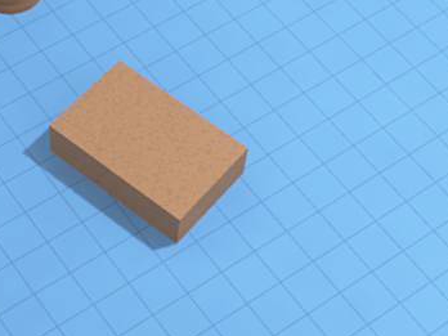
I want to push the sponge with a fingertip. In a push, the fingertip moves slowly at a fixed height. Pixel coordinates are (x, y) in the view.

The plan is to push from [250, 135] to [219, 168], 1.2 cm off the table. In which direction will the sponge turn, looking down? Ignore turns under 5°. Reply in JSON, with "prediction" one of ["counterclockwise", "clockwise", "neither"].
{"prediction": "clockwise"}
